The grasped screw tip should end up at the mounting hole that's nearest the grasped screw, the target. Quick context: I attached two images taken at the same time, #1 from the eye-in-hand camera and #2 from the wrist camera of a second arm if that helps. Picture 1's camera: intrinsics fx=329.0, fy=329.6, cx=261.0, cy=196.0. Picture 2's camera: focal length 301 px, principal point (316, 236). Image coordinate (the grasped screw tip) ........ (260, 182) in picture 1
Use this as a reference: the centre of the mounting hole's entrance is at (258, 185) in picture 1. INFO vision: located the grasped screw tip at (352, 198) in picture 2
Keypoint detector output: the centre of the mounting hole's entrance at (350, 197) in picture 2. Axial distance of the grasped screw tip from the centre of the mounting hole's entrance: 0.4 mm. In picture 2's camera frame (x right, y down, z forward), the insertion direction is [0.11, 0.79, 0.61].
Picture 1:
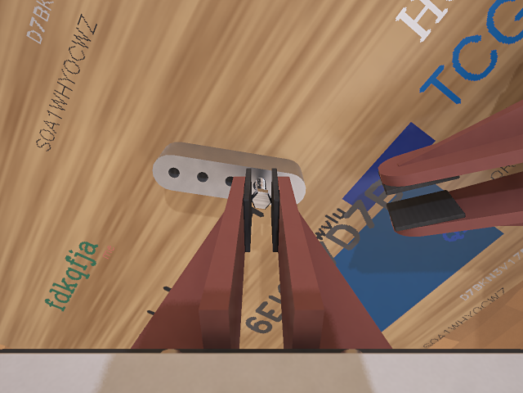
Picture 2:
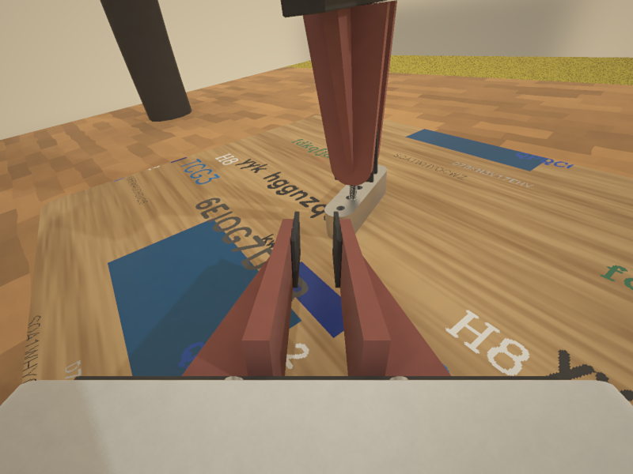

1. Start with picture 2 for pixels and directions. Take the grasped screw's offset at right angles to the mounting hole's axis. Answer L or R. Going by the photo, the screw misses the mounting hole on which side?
R
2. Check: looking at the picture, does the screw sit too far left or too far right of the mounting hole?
Too far right
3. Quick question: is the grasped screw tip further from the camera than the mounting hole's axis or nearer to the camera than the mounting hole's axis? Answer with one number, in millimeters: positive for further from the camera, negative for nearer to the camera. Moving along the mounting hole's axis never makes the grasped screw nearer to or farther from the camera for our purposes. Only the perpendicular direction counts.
-1.6
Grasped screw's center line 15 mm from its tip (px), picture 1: (261, 194)
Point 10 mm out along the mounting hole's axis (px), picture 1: (258, 195)
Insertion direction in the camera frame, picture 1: [0.00, -0.48, 0.88]
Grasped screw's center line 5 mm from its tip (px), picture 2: (353, 191)
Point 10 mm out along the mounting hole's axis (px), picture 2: (349, 183)
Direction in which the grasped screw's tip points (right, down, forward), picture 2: [0.03, 0.76, 0.65]
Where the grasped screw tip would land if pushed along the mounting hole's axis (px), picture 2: (352, 198)
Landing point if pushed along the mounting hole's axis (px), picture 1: (260, 181)
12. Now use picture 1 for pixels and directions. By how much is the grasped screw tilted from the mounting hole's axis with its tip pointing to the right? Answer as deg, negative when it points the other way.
-1
